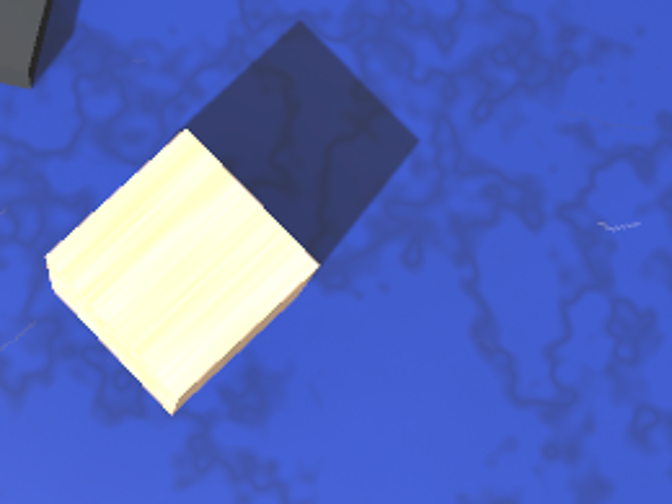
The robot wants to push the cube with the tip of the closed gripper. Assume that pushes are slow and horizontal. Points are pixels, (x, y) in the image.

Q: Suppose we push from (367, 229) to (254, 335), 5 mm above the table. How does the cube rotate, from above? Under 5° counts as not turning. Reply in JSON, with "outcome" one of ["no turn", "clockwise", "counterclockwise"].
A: {"outcome": "clockwise"}
